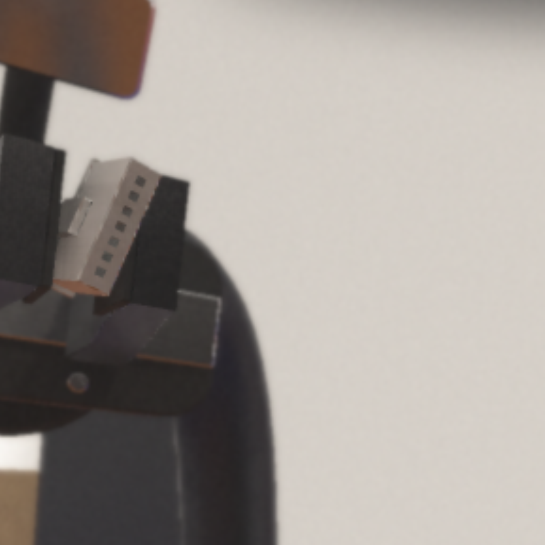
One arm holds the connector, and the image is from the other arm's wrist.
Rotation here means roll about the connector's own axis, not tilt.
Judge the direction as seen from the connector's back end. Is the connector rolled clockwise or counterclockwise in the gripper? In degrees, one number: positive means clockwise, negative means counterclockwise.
-16
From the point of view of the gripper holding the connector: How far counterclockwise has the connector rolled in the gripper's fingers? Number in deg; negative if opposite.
+16
